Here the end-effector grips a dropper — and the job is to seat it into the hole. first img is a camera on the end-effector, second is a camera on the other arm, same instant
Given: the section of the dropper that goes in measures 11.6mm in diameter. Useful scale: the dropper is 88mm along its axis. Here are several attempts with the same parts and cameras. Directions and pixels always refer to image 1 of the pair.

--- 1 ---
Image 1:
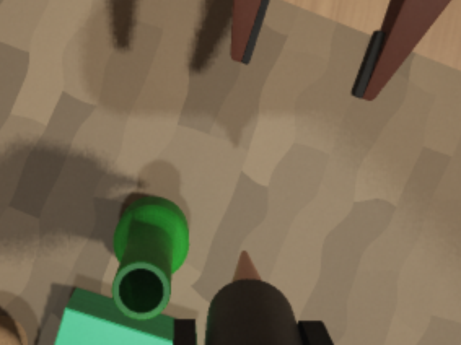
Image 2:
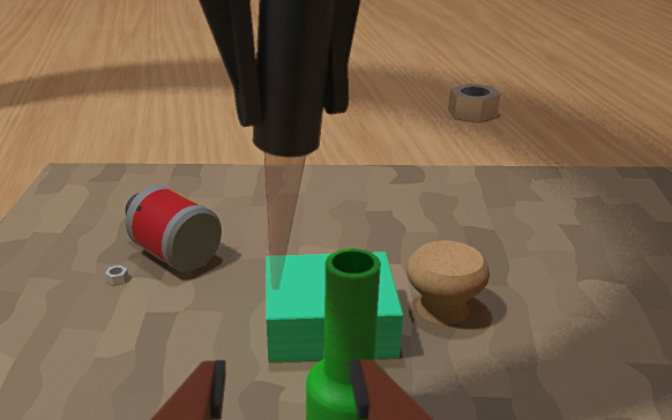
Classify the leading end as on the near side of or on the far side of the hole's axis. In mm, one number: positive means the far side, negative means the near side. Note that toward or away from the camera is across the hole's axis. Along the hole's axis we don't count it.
-10.9
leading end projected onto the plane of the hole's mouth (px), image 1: [242, 249]

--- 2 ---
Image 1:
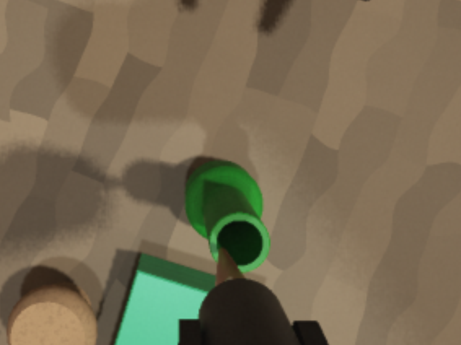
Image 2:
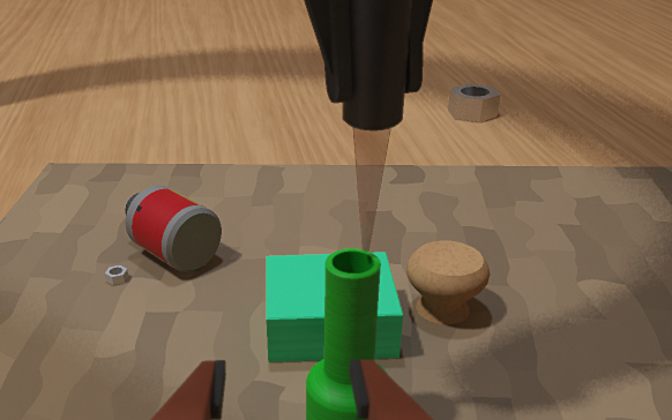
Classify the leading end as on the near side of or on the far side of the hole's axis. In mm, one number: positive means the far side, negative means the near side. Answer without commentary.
0.2
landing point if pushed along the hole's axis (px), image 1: [221, 249]

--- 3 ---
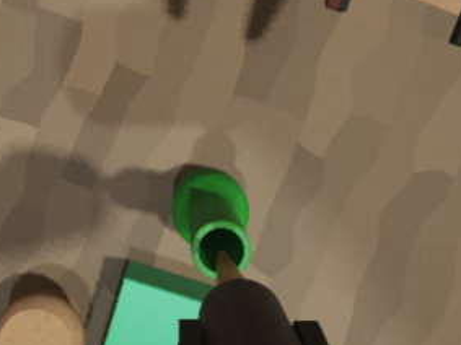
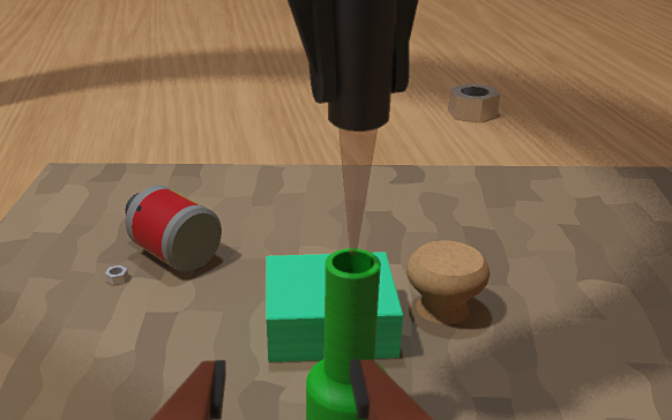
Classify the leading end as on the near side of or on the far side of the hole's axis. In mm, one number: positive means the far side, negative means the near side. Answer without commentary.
0.0
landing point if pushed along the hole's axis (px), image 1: [221, 250]
